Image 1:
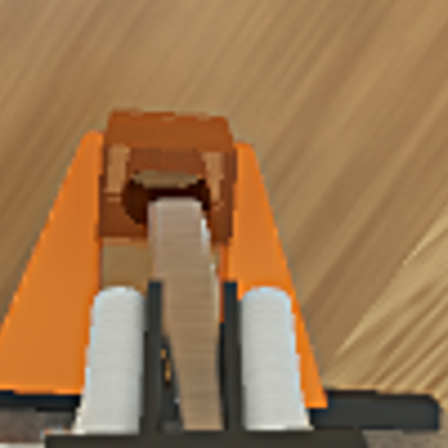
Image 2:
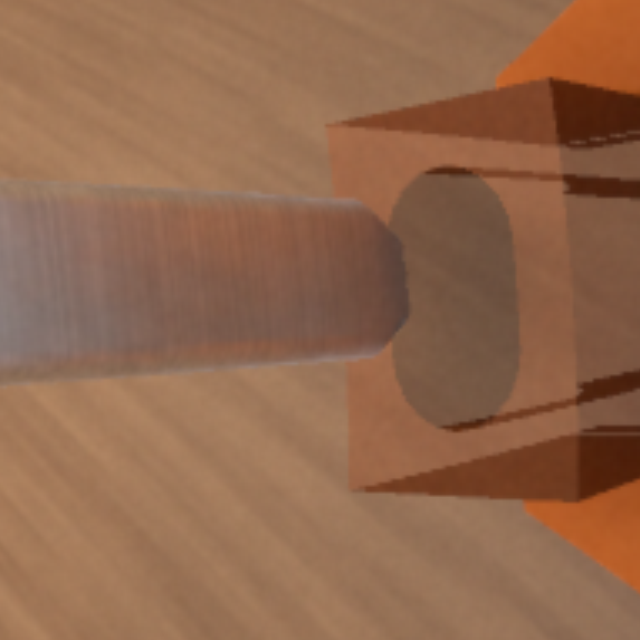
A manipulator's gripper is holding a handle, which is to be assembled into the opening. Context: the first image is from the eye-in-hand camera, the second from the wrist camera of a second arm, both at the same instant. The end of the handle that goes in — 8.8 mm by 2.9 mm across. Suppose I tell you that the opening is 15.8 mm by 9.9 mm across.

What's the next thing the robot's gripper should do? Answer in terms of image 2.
Twist the handle 4° clockwise, as seen from its rear end. Then push it straight in.

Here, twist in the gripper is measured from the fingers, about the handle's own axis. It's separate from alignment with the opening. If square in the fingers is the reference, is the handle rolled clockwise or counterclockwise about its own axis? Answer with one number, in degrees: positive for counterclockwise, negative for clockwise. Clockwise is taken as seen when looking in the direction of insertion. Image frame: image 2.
0
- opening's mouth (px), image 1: (166, 200)
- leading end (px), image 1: (175, 203)
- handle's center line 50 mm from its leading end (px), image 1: (187, 302)
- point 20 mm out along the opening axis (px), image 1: (167, 227)
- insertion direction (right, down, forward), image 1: [-0.03, -0.29, 0.96]
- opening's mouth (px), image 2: (451, 298)
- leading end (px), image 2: (395, 278)
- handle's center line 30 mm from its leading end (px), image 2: (47, 281)
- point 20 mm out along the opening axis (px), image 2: (263, 313)
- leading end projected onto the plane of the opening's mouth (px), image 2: (440, 276)
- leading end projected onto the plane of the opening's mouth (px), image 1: (175, 196)

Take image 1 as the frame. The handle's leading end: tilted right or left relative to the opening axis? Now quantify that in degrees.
left, 1°
